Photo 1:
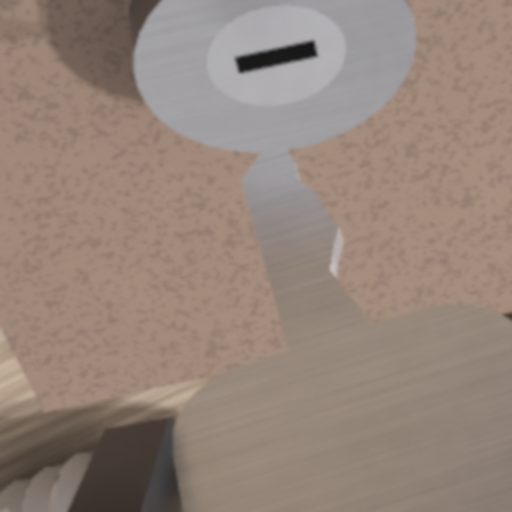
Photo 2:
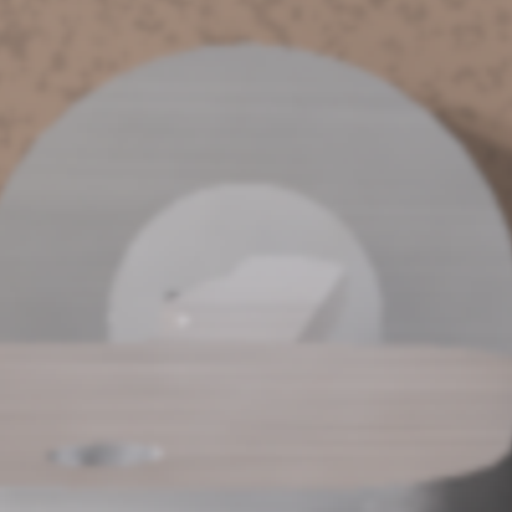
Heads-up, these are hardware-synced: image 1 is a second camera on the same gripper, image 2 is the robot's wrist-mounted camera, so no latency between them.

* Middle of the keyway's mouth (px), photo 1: [276, 56]
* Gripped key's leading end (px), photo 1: [276, 155]
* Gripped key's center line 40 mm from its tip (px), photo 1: [376, 478]
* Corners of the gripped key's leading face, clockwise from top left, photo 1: [262, 151], [285, 144], [289, 160], [267, 167]
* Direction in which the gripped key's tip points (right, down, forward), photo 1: [-0.21, -0.57, 0.79]
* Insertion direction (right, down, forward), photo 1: [-0.15, -0.73, 0.66]
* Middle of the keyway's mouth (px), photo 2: [245, 320]
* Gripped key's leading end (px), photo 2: [275, 276]
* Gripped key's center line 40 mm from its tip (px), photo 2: [142, 448]
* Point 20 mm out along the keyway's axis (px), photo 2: [229, 306]
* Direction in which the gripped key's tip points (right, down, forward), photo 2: [0.15, -0.11, 0.98]
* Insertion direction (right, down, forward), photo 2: [0.06, 0.08, 0.99]
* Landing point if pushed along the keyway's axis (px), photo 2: [282, 284]
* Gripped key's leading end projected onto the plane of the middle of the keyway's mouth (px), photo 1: [261, 72]

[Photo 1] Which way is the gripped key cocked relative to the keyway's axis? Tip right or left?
Left

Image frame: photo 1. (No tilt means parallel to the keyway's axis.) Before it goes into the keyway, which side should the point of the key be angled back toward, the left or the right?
It should be angled back toward the right.

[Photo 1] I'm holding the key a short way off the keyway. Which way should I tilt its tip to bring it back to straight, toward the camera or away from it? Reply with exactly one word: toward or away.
toward

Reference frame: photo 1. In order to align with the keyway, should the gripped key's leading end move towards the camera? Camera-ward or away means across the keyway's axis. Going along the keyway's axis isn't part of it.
Yes

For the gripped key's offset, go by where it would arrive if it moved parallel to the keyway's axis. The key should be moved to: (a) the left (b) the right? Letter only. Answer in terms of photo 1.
b

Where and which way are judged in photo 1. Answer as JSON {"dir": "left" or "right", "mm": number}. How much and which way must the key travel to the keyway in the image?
{"dir": "right", "mm": 1.6}

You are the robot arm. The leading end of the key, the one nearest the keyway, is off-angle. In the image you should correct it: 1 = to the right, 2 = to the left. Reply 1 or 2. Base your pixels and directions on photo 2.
2

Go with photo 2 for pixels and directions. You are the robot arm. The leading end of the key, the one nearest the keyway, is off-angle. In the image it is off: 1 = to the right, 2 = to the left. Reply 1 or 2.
1
